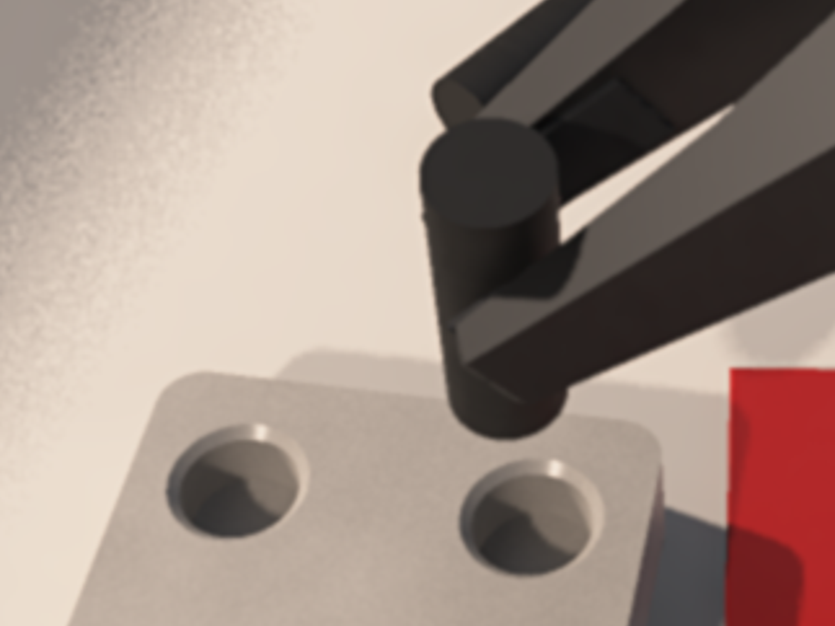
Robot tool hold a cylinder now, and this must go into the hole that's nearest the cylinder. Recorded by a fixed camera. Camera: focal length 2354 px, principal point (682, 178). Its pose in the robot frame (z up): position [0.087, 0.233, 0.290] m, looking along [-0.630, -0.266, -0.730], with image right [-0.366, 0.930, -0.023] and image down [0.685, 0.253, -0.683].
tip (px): (508, 388)
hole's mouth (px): (531, 517)
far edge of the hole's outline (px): (525, 468)
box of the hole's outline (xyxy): [470, 467, 592, 569]
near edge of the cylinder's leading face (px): (514, 440)
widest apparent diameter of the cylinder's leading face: 122 px
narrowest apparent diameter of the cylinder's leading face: 103 px
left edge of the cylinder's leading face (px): (446, 395)
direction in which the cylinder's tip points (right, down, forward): [-0.01, 0.60, 0.80]
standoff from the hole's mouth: 28.8 mm
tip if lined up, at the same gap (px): (516, 390)
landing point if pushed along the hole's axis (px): (523, 515)
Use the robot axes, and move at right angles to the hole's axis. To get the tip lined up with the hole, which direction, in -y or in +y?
+y
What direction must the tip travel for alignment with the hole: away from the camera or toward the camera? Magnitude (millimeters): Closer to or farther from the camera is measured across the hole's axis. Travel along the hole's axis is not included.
0.5 mm toward
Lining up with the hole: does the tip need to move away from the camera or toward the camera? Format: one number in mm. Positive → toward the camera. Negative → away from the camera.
0.5
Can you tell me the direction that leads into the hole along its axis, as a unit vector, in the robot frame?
[0.00, 0.00, -1.00]
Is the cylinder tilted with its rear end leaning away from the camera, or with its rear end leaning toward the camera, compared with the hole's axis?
toward
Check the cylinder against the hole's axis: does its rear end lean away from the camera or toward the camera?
toward
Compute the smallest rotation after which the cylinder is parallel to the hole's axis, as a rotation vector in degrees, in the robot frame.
[4, -5, 0]
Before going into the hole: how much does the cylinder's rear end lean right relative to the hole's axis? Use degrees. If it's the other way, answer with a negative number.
1.0
